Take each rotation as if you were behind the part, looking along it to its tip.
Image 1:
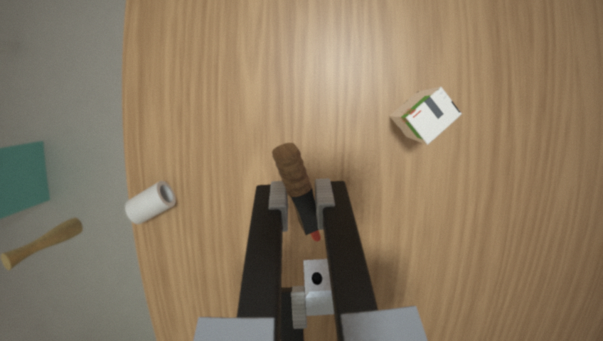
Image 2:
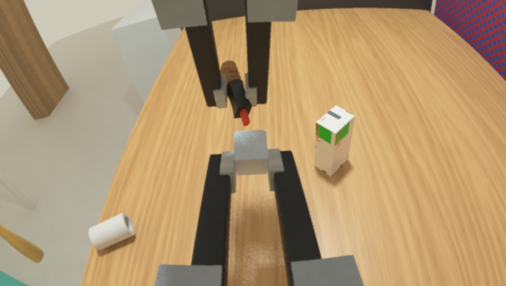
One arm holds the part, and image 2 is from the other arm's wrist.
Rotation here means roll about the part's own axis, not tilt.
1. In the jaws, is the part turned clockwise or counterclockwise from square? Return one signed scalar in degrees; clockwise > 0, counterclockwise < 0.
-15
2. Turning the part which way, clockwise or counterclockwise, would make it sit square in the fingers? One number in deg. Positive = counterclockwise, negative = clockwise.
-15
